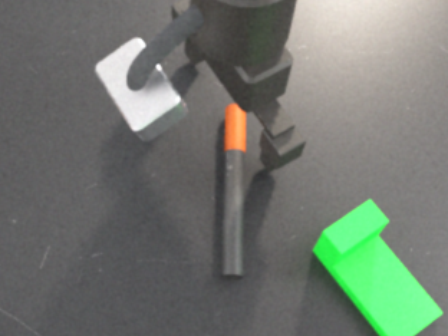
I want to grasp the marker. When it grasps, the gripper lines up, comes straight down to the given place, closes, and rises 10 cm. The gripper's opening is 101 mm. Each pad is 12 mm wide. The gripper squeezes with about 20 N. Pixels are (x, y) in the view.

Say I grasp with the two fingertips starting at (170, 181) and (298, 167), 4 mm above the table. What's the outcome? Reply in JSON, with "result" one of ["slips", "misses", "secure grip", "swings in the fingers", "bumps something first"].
{"result": "secure grip"}
